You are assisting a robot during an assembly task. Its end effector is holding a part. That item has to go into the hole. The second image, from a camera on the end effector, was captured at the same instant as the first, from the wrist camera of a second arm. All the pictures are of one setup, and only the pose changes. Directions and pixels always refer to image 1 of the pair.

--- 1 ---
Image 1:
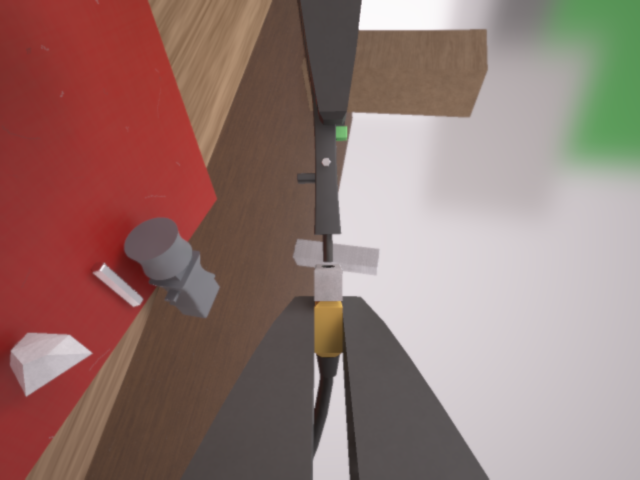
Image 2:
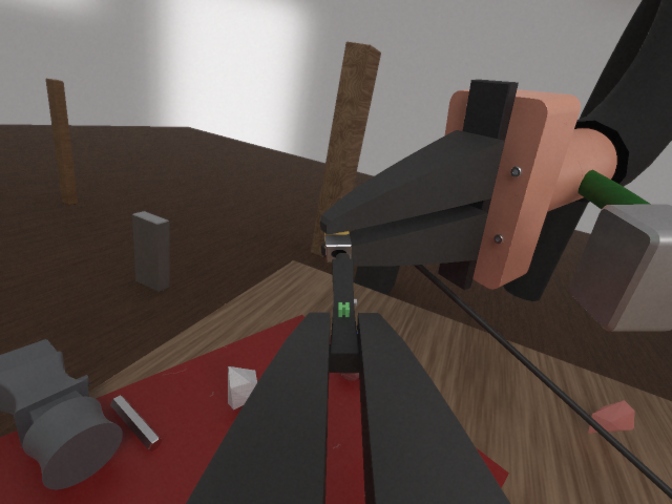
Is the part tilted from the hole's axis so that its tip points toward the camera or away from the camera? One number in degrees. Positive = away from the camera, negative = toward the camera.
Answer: -4

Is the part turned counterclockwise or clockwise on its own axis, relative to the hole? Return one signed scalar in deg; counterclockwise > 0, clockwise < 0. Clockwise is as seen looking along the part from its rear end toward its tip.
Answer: 0

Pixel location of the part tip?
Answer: (328, 261)

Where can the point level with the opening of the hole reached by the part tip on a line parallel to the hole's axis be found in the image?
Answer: (328, 266)

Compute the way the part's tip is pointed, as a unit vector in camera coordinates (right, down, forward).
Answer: [0.02, 1.00, -0.01]

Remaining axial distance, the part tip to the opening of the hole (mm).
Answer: 1.4 mm

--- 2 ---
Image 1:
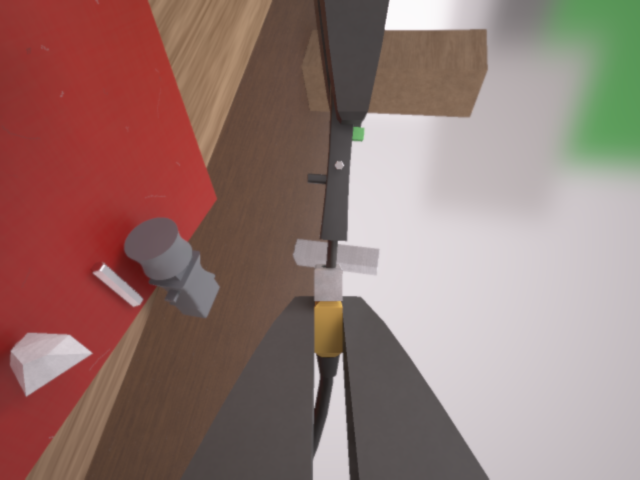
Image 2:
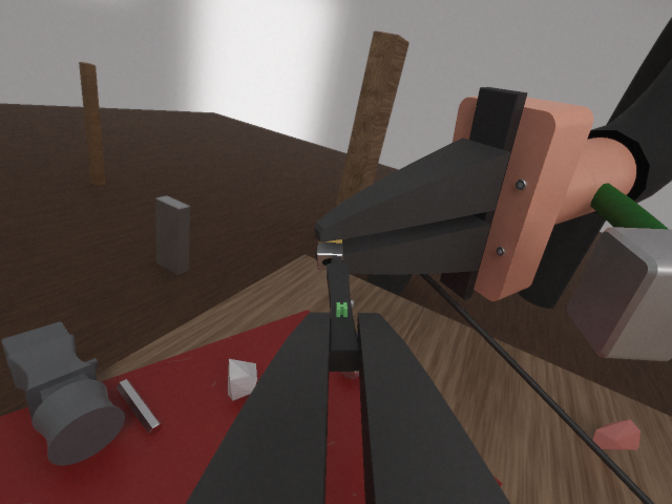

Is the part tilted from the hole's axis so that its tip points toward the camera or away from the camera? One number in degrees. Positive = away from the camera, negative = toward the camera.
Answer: 2

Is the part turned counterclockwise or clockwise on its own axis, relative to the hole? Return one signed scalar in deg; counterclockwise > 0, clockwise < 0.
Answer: 0

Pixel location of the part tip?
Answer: (331, 266)

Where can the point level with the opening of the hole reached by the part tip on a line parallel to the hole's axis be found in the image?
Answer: (331, 267)

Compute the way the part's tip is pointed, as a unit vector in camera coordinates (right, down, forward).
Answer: [-0.07, 0.99, 0.10]

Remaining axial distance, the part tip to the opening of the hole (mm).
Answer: 0.3 mm
